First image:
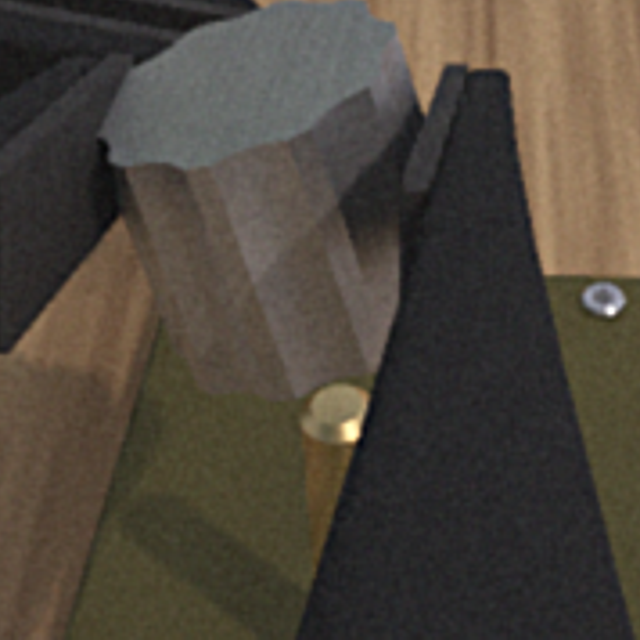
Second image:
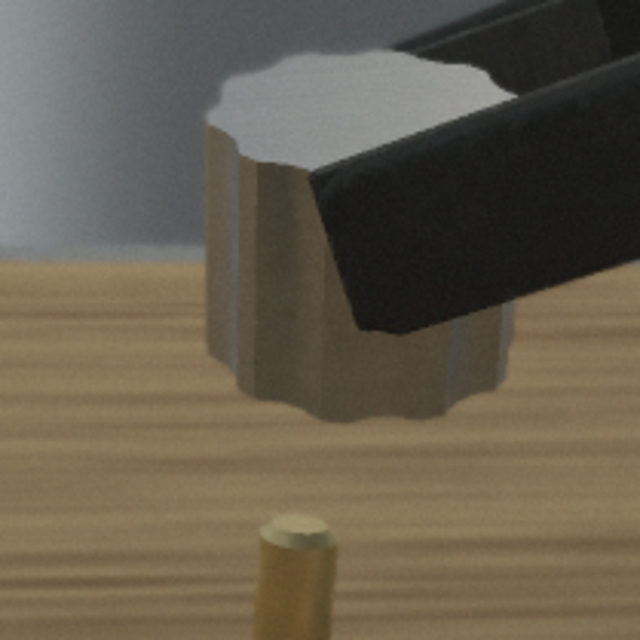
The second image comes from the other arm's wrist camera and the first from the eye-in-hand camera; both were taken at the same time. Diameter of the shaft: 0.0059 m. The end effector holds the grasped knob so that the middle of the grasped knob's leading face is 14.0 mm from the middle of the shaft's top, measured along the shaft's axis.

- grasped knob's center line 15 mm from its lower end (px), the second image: (365, 157)
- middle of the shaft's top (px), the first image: (337, 404)
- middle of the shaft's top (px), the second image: (299, 524)

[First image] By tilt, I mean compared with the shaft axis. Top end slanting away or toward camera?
away

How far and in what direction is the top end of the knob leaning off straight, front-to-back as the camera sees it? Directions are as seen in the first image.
9° away from the camera
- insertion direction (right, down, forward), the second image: [-0.04, 0.98, 0.20]

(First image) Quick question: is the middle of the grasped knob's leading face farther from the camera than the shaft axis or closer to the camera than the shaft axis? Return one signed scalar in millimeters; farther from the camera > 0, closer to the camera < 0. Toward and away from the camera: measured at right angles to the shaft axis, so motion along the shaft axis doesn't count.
-3

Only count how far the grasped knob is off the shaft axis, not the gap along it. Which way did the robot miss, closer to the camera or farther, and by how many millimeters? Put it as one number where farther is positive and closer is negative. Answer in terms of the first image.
-3 mm
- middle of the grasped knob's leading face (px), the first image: (322, 296)
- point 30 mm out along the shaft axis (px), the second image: (329, 124)
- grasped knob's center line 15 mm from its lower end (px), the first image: (259, 120)
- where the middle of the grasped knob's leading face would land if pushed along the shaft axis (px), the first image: (332, 438)
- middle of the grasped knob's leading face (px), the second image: (358, 342)
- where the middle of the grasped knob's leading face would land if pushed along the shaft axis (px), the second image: (343, 524)
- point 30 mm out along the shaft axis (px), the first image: (316, 88)

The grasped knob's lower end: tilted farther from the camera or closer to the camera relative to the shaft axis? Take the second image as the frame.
farther

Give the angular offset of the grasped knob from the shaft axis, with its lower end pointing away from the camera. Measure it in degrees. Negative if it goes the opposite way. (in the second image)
16

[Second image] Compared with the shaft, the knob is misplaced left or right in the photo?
Right

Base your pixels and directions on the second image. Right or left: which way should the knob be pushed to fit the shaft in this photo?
It should be pushed to the left.
